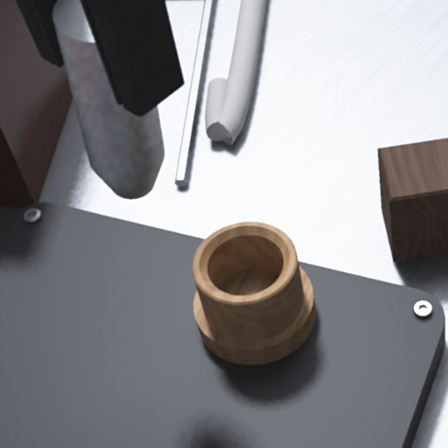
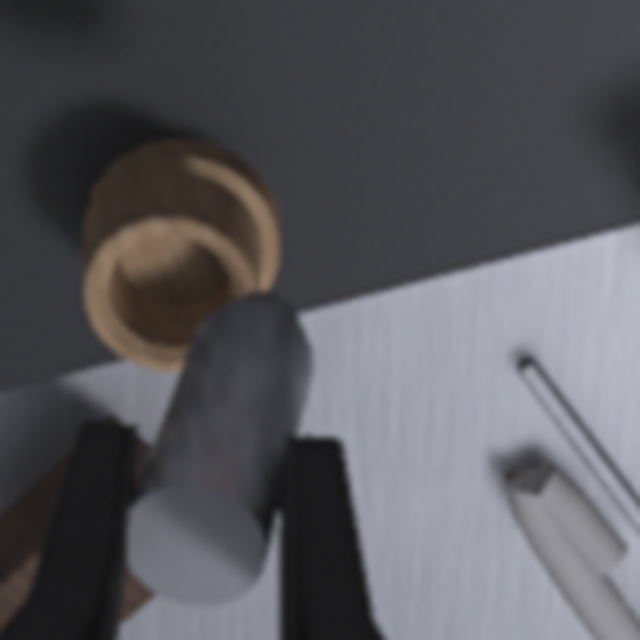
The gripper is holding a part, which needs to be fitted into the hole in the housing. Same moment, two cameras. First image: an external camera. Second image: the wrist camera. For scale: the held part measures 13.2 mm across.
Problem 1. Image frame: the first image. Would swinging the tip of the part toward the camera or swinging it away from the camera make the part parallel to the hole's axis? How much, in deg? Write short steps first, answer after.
Tip at [133, 182]
20 mm back along its center line: [117, 107]
If it were straight, that would be at [106, 103]
The difference has a component of 5.8 px toward the camera
At about 4.09 px/mm, that's 5.8 / 4.09 = 1.4 mm
Its rear end leans asin(1.4 / 20) = 4° that way, so its tip points away from the camera
Final answer: 4° toward
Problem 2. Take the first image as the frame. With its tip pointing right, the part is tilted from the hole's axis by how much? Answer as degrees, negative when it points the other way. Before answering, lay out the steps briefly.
Tip at [133, 182]
20 mm back along its center line: [117, 107]
If it were straight, that would be at [106, 103]
The difference has a component of 9.3 px right
At about 6.13 px/mm, that's 9.3 / 6.13 = 1.5 mm
Its rear end leans asin(1.5 / 20) = 4° that way, so its tip points left
Final answer: -4
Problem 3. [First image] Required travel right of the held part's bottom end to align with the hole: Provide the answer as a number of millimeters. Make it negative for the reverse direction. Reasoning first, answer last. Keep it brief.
Tip at [133, 182], hole at [244, 260]
Gap along the axis ≈ 25.8 mm
Pushed straight in, it lands at [161, 268]
Its miss has a component of 82.4 px left
Scale that way ≈ 5.07 px/mm
Offset = 82.4 / 5.07 = 16.3 mm
Final answer: +16.3
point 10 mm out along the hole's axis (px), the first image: [237, 229]
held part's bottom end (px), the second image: [263, 322]
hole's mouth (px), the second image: [170, 297]
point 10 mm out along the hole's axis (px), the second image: [162, 337]
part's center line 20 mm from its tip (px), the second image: [233, 420]
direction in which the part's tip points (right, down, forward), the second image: [0.18, -0.44, 0.88]
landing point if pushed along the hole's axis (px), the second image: [274, 218]
